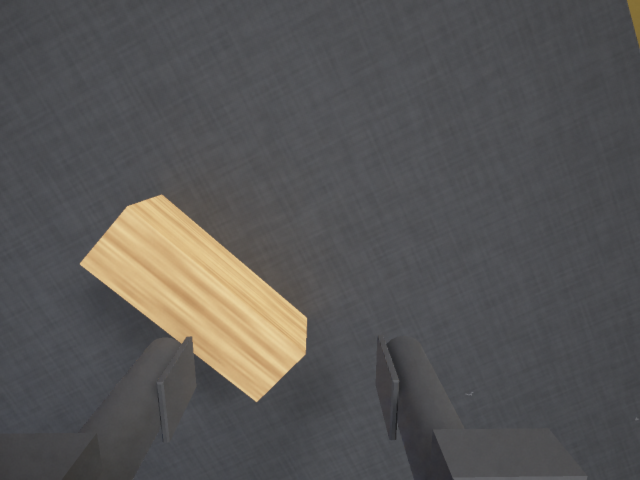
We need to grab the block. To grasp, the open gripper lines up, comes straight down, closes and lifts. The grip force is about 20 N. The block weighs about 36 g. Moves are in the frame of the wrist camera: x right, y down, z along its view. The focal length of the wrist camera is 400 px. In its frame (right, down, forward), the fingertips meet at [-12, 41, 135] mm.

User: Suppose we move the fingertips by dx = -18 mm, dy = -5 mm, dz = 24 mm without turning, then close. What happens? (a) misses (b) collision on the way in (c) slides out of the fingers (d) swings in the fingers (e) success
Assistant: e

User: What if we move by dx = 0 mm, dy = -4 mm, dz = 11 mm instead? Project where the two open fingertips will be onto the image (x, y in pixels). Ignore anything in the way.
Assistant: [204, 340] and [371, 339]

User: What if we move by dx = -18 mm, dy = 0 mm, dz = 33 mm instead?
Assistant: [177, 337] and [323, 336]

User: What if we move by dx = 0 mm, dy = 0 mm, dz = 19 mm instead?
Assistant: [211, 346] and [370, 345]
